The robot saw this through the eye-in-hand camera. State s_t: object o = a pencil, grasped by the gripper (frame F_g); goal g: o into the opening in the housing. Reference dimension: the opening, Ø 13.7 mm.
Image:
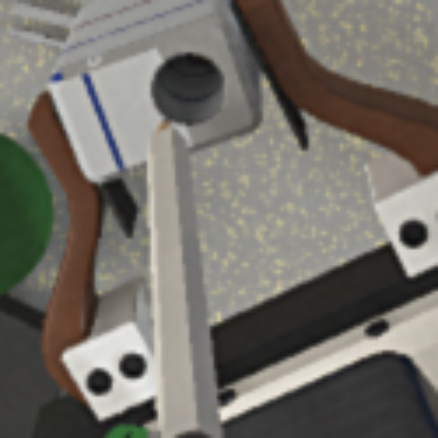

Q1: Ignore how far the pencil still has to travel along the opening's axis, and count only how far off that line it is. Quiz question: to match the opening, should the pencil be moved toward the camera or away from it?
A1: Toward it

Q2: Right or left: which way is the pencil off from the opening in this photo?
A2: It's off to the left.

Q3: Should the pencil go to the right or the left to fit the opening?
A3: It should go to the right.

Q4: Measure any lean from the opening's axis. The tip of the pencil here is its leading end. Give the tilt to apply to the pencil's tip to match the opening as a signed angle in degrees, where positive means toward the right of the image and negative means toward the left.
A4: +4°

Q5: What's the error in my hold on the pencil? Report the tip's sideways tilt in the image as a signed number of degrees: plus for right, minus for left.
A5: -4°

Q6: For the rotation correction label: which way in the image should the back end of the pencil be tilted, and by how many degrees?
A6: Left, 4°
